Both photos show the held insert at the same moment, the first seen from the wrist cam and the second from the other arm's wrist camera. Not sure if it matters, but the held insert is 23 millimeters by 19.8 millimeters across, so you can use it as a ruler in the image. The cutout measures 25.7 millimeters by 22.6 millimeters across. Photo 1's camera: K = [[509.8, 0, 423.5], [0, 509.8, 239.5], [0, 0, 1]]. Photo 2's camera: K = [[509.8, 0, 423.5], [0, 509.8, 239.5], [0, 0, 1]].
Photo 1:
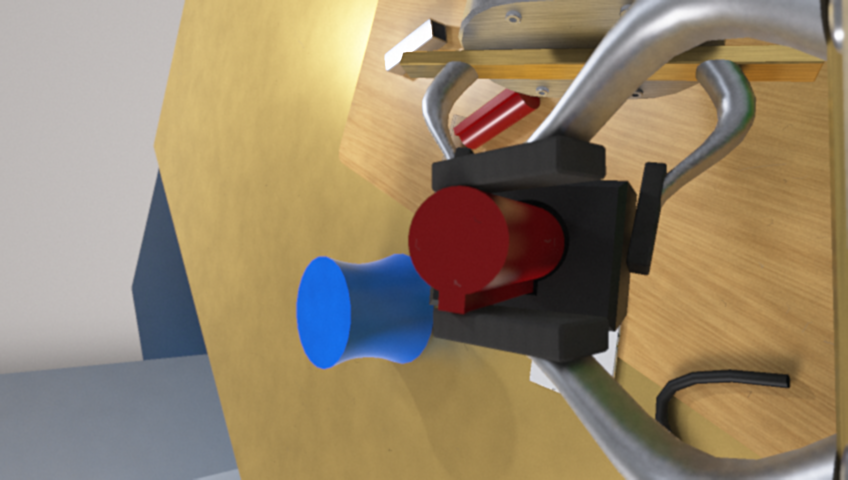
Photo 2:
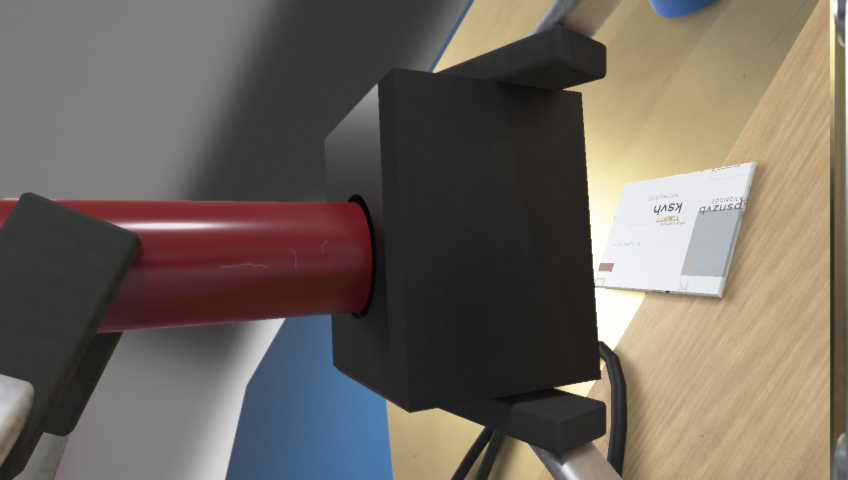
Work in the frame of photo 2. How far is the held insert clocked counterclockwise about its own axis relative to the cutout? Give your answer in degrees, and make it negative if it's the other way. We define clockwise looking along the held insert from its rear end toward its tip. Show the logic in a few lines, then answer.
Across its tip, its midline runs from (351, 203) to (356, 311)
Matched to the cutout, that would run from (351, 203) to (356, 311)
So it's rolled about 0°
Answer: 0
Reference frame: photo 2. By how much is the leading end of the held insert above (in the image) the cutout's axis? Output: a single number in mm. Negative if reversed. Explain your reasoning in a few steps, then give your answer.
Tip at (354, 257), cutout at (355, 256)
Gap along the axis ≈ 0.2 mm
Pushed straight in, it lands at (355, 257)
Its miss has a component of 0.6 px down in the image
Scale that way ≈ 5.53 px/mm
Offset = 0.6 / 5.53 = 0.1 mm
Answer: -0.1
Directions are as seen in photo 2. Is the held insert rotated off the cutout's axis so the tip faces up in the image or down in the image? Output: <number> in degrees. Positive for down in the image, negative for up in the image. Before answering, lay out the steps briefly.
Tip at (354, 257)
30 mm back along its center line: (169, 263)
If it were straight, that would be at (169, 263)
The difference has a component of 0.0 px down in the image
At about 6.39 px/mm, that's 0.0 / 6.39 = 0.0 mm
Its rear end leans asin(0.0 / 30) = 0° that way
Answer: 0
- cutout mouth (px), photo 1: (526, 241)
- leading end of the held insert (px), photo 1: (526, 242)
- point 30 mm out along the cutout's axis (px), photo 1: (491, 239)
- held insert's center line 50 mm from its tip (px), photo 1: (456, 240)
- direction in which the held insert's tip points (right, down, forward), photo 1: [0.44, 0.01, 0.90]
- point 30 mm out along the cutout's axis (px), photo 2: (170, 263)
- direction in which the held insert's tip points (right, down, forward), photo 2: [0.91, -0.02, 0.42]
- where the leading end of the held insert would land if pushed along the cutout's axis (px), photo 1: (527, 242)
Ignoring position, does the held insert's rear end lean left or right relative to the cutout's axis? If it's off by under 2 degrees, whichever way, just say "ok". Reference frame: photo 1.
ok
